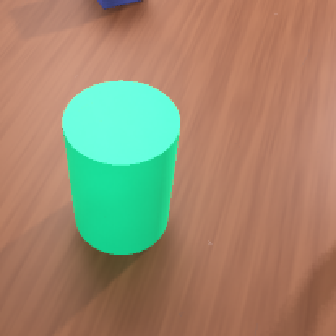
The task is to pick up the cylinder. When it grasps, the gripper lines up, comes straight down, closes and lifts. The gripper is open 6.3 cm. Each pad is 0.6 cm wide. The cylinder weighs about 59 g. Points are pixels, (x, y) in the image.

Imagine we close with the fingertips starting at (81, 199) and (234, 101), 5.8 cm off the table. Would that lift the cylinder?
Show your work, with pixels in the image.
Way in: clear.
Between the pads: nothing. They close 0.3 cm short of it.
Answer: No
